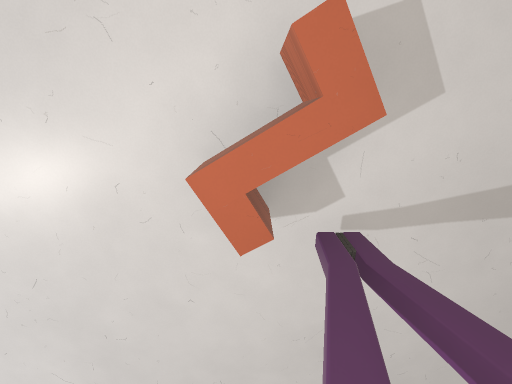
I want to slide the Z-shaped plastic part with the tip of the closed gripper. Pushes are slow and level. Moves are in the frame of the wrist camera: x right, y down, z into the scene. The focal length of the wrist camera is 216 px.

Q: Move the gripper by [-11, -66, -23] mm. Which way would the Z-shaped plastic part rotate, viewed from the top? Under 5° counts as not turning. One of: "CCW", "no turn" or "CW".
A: CCW

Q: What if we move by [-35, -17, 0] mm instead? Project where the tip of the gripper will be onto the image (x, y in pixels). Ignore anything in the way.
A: [272, 207]

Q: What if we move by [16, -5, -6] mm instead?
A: [375, 231]

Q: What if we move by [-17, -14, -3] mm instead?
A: [306, 214]

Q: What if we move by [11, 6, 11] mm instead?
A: [350, 246]
